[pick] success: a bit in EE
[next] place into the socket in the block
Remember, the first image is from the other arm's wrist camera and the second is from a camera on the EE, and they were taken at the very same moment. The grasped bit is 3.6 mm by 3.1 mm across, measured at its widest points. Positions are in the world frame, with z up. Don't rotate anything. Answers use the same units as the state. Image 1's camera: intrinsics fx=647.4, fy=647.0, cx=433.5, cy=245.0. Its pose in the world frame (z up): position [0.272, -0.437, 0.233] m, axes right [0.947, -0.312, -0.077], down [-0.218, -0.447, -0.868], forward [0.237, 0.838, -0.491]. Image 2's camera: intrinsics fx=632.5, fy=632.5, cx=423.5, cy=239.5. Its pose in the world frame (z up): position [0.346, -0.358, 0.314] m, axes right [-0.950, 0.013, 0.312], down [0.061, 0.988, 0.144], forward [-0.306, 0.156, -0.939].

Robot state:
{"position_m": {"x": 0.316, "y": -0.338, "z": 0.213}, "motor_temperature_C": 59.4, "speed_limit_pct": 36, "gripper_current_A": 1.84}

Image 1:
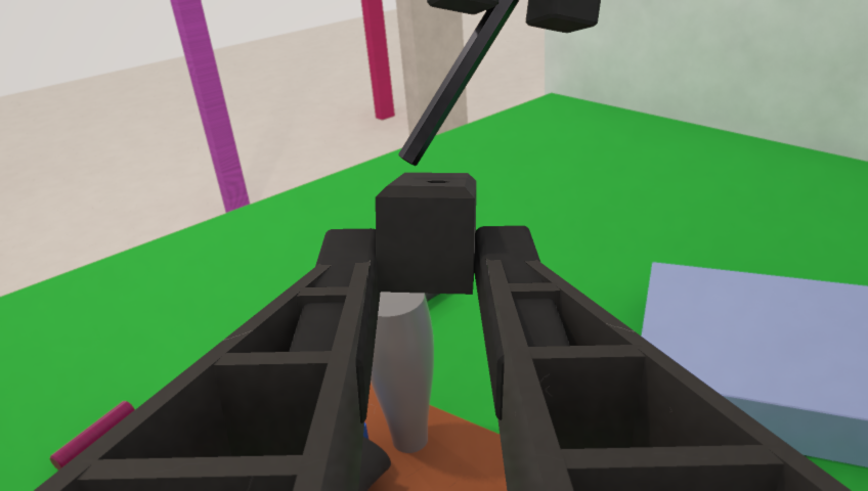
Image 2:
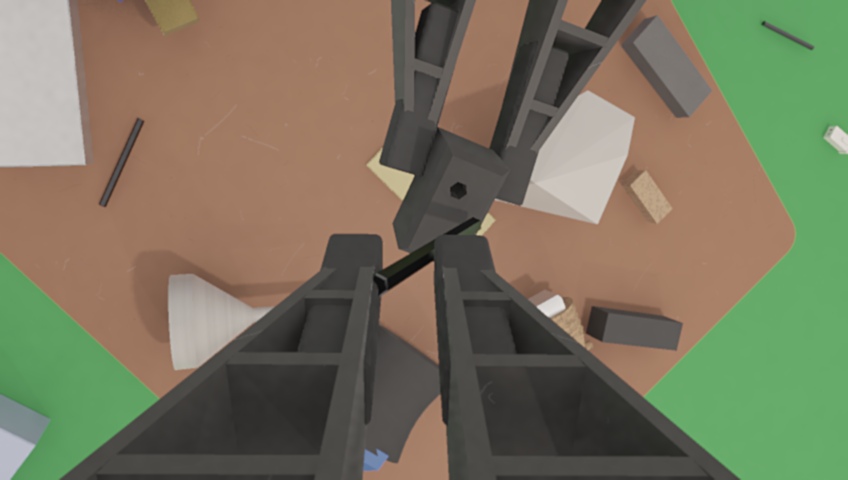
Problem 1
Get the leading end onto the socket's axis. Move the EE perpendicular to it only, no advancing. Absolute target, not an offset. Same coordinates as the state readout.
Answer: {"x": 0.319, "y": -0.344, "z": 0.214}
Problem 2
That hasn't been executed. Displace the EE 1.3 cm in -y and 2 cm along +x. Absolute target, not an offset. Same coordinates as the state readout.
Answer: {"x": 0.336, "y": -0.351, "z": 0.213}
